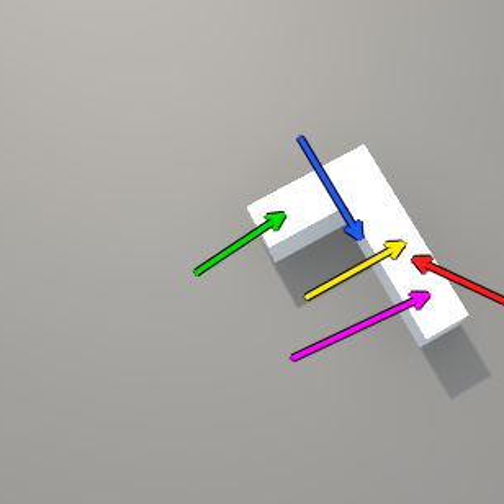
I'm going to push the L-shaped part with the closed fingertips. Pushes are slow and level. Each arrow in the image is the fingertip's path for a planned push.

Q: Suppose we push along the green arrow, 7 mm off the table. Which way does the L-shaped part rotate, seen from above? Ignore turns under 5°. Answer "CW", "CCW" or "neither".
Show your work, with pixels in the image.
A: The push goes from (196, 272) to (282, 215).
In the image, it goes mostly right.
The center of mass is at (363, 237).
The push's line passes above the center of mass.
Pushing right, above the center of mass, turns it clockwise.
Answer: CW
